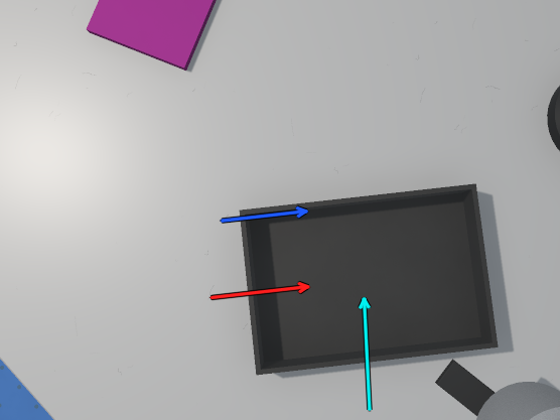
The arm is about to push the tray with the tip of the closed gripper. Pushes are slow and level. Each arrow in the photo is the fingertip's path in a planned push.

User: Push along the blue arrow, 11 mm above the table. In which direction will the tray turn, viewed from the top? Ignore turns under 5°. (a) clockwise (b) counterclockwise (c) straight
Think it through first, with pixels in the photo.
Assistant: The push goes from (222, 220) to (305, 211).
In the photo, it goes mostly right.
The center of mass is at (364, 276).
The push's line passes above the center of mass.
Pushing right, above the center of mass, turns it clockwise.
Answer: a
